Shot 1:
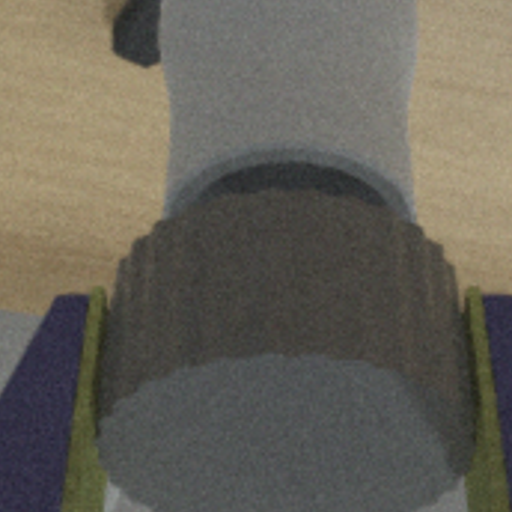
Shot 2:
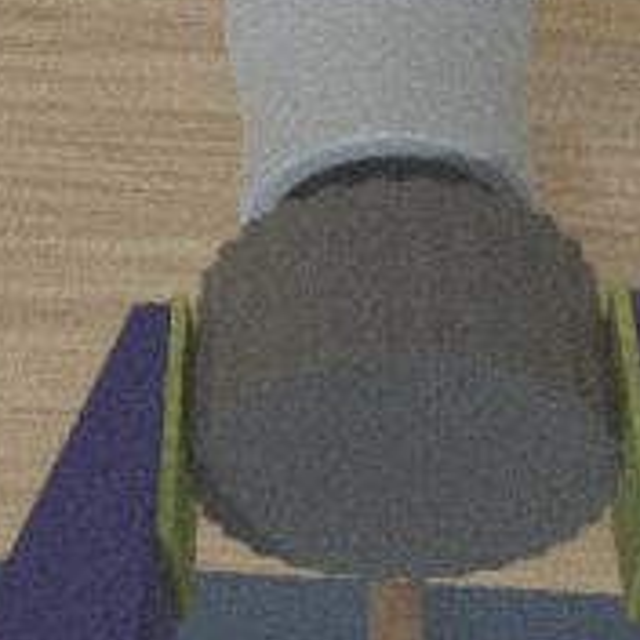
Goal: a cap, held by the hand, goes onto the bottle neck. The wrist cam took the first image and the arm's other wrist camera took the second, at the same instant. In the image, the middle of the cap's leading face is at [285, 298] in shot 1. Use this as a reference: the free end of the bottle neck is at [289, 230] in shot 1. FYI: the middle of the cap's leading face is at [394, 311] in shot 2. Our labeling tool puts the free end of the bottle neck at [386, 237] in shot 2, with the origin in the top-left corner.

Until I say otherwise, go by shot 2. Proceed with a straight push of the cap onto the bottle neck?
Yes. It's lined up and straight, so push it straight on.

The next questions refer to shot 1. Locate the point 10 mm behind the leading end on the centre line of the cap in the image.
[285, 398]

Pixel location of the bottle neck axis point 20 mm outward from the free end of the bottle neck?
[289, 423]

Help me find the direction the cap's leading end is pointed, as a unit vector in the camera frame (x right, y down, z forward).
[0.00, -0.73, 0.69]

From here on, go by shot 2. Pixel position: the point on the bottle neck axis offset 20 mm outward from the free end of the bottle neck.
[395, 451]

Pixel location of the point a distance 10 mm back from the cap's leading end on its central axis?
[398, 420]

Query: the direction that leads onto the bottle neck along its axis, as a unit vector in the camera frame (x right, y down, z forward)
[0.06, -0.79, 0.61]

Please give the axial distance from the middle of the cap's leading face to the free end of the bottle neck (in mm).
8 mm

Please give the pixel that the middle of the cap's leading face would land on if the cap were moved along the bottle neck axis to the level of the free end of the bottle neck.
[391, 236]

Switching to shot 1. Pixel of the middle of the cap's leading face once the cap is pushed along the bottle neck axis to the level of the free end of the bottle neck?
[285, 231]

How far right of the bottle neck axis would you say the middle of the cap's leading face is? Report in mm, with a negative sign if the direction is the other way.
0
